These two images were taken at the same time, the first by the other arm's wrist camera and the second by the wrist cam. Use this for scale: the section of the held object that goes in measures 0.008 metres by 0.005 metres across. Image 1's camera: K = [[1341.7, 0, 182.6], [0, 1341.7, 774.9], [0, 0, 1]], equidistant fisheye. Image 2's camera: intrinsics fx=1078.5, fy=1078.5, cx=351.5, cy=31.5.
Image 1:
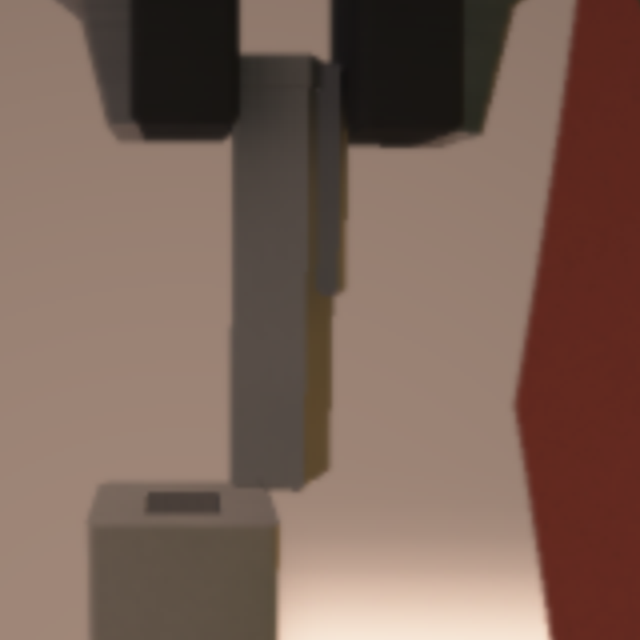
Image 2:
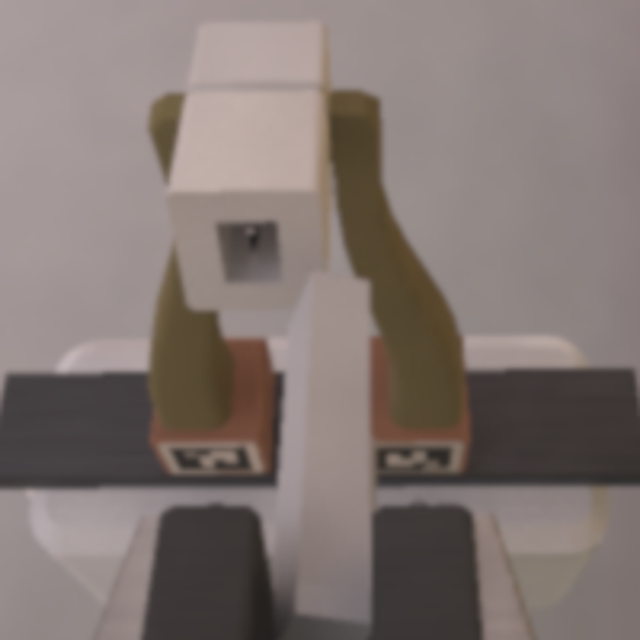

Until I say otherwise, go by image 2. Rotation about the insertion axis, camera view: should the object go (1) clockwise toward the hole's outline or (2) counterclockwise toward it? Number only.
2
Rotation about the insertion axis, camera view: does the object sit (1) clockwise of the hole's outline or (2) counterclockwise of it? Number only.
1
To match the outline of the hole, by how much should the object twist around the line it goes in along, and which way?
Anticlockwise, 19°.
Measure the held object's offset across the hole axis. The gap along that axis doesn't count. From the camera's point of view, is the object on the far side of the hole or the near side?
The far side
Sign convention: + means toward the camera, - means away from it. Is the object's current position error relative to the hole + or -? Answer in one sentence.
The error is -.
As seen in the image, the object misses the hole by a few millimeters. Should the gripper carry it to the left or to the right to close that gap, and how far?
To the left, 7 mm
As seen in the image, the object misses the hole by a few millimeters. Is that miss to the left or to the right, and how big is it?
To the right, 7 mm
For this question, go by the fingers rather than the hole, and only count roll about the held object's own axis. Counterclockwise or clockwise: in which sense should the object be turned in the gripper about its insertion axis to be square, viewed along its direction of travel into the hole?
Counterclockwise
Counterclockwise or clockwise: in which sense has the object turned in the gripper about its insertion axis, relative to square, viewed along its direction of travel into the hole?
Clockwise
